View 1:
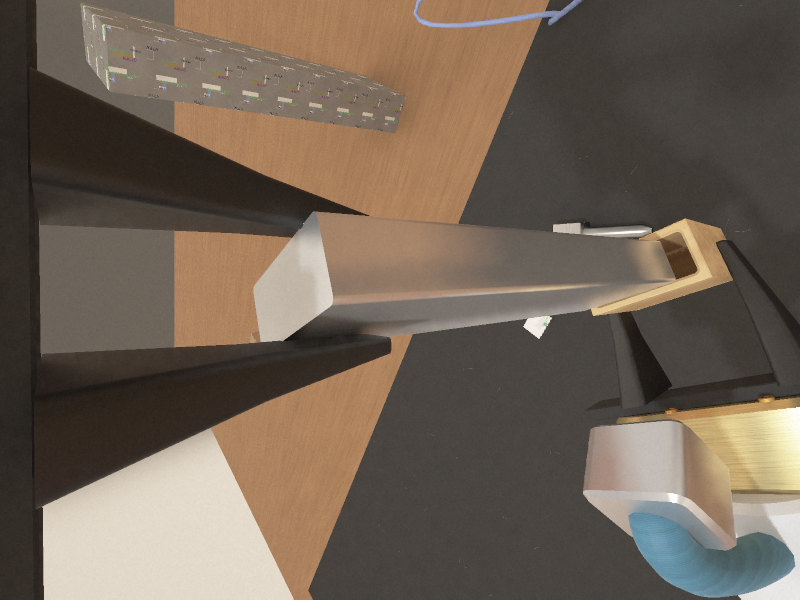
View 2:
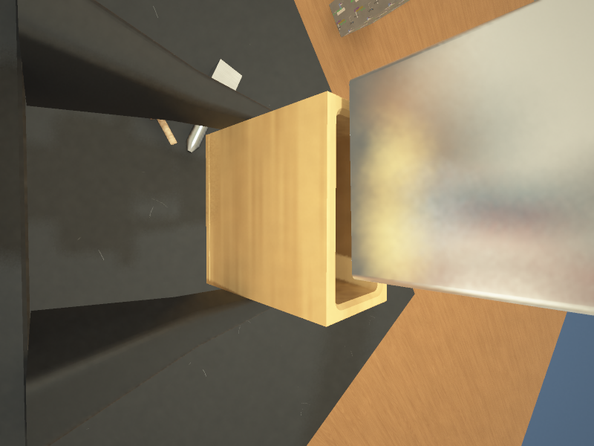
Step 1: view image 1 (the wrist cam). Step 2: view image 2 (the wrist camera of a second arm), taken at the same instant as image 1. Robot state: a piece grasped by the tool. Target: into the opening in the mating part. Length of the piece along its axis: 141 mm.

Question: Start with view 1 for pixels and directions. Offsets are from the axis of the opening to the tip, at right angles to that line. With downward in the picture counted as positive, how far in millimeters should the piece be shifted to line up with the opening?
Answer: -3.0 mm

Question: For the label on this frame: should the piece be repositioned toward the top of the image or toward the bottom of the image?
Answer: Top

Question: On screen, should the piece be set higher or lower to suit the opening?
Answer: higher

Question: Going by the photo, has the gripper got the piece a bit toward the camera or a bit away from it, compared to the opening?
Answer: A bit away from the camera, 5.3 mm.

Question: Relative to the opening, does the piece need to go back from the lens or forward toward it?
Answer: Forward toward the lens, 5.3 mm.

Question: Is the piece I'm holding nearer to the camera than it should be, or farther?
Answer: It's farther than it should be.

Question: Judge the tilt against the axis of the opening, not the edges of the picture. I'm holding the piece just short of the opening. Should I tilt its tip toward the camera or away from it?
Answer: Away from the camera.

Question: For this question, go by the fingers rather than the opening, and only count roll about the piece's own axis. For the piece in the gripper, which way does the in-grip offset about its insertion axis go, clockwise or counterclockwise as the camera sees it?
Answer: counterclockwise
